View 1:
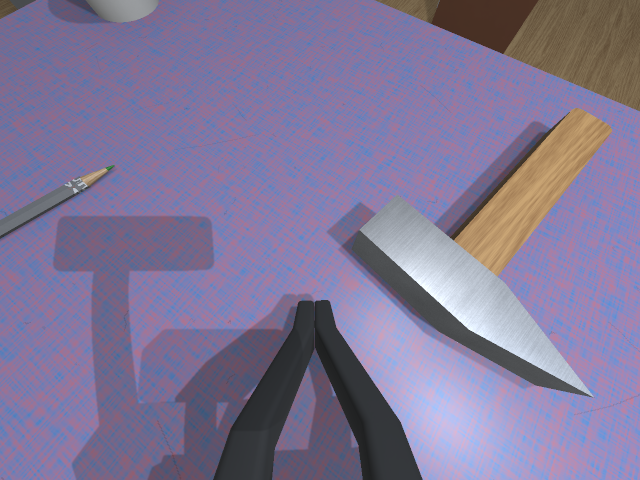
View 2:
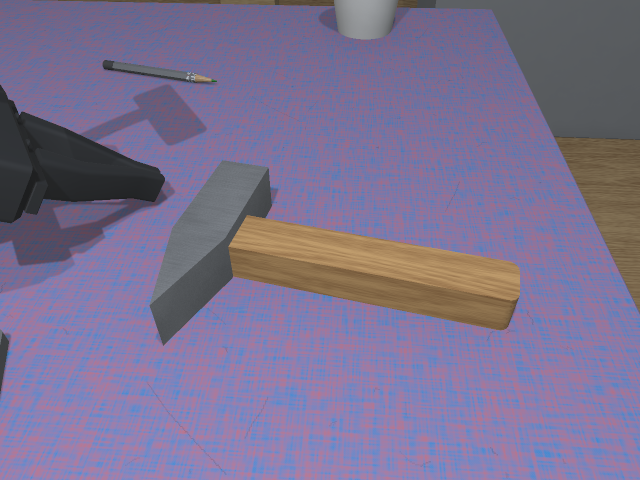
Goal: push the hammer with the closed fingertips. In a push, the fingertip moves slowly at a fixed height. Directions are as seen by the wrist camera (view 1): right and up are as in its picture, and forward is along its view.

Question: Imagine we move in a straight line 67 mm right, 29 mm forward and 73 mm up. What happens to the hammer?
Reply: It slides, and turns clockwise by about 35° (seen from above).

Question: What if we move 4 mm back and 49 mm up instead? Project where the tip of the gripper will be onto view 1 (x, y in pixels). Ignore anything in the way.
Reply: (314, 223)

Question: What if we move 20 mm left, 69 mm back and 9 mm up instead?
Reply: (236, 350)

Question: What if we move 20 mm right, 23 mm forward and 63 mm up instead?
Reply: (346, 203)

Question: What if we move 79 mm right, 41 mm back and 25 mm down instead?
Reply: (516, 408)
